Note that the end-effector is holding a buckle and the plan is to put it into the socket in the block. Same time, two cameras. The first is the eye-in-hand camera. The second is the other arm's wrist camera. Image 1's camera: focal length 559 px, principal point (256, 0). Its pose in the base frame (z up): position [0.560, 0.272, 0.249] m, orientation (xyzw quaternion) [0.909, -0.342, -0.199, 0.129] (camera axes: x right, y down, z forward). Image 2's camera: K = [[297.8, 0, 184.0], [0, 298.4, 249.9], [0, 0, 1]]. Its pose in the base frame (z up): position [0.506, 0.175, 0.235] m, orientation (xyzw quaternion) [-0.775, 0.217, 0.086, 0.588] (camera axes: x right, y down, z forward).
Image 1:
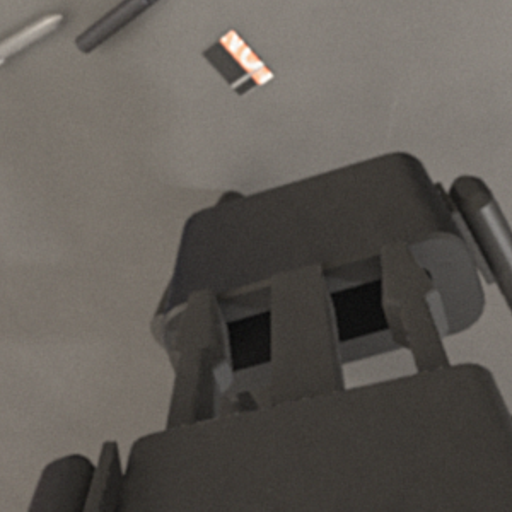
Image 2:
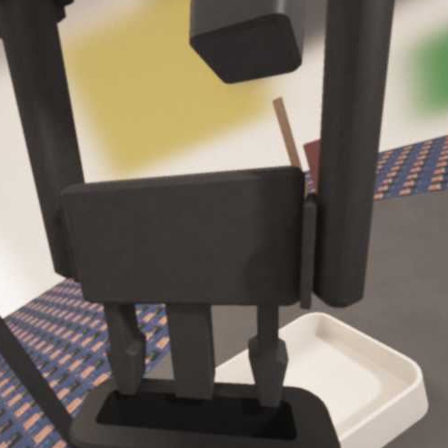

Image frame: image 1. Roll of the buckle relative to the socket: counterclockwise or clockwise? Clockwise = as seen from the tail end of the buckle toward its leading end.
Clockwise

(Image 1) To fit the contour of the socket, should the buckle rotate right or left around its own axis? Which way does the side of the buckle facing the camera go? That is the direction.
Left

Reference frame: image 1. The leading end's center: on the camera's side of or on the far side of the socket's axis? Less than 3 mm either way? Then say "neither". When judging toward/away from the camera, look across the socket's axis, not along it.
Camera's side

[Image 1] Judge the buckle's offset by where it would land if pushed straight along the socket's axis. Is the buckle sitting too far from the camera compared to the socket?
No

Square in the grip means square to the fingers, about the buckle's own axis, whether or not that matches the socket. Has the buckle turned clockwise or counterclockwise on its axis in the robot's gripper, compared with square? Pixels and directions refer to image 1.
Counterclockwise

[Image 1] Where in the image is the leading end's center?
(302, 289)

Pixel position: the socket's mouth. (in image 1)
(315, 323)

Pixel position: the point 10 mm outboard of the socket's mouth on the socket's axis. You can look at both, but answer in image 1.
(322, 382)

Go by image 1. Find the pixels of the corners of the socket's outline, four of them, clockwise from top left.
(188, 333), (427, 265), (443, 314), (208, 379)

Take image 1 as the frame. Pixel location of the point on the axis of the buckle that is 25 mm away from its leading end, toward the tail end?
(316, 464)

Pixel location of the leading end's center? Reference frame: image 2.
(197, 385)

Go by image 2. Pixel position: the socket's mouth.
(192, 412)

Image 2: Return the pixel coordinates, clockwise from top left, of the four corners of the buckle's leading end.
(131, 368), (275, 377), (279, 407), (118, 393)

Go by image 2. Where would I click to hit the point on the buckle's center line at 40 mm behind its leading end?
(178, 196)

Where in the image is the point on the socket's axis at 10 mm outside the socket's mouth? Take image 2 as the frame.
(188, 368)

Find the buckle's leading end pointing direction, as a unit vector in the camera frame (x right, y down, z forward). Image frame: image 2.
[0.09, 0.95, 0.29]

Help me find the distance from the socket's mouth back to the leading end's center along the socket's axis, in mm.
0.4 mm

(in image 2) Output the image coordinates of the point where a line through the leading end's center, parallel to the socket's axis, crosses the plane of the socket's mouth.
(197, 387)

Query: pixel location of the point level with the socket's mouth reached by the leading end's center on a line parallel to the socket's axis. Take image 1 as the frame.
(302, 287)
